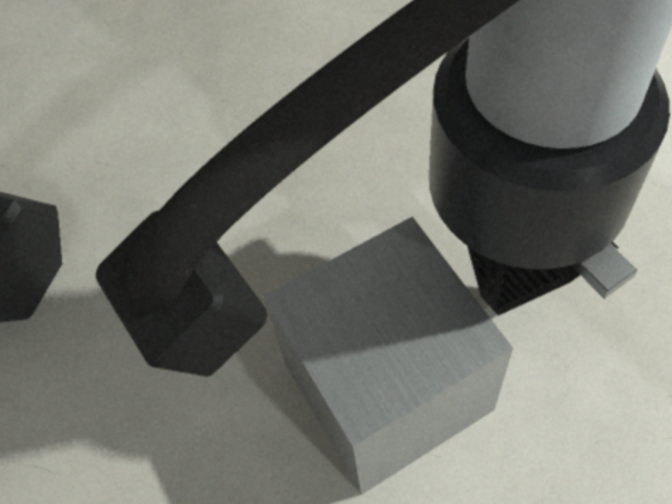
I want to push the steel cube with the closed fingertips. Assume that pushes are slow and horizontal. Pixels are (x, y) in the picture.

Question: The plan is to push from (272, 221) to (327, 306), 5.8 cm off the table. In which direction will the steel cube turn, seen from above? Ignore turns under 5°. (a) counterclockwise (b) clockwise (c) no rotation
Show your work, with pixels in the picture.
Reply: In the picture, it goes mostly down.
The center of mass is at (386, 356). Projected to the push's height, it's at (385, 329).
The push's line passes left of the center of mass.
Pushing down, left of the center of mass, turns it counterclockwise.
Answer: a
